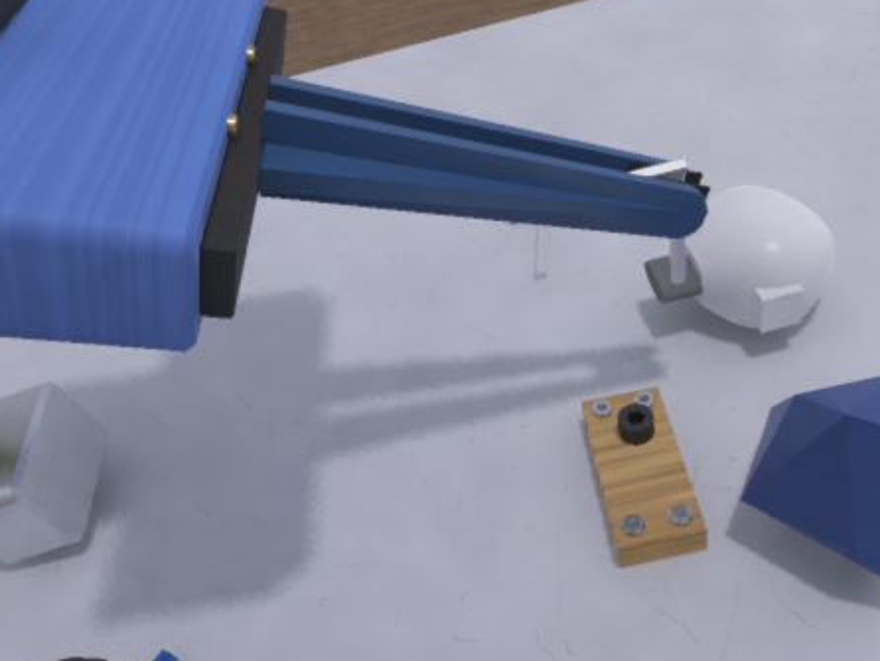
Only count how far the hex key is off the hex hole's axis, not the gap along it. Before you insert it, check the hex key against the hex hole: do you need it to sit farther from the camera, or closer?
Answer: Closer
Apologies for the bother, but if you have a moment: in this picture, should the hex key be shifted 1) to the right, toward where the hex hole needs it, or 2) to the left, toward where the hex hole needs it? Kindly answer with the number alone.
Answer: 2
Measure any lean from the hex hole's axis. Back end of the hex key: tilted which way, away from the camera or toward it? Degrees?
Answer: Toward the camera, 3°
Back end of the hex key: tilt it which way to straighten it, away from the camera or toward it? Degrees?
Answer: Away from the camera, 3°
